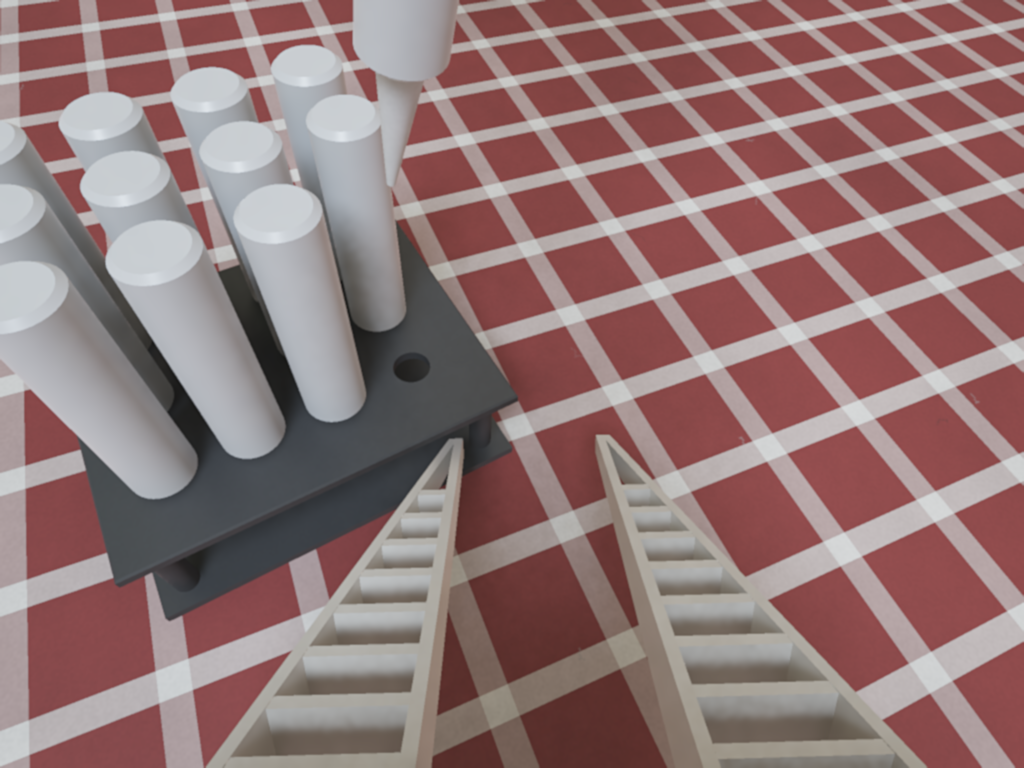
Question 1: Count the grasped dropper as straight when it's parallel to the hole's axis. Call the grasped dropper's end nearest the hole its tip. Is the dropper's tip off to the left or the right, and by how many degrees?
The left, 8°
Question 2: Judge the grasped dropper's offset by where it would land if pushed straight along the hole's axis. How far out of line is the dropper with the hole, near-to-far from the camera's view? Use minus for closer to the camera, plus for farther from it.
+3 mm
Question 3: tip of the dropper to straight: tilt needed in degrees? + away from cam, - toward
-8°
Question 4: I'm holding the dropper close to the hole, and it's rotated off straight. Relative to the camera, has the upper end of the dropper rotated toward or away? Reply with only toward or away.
toward
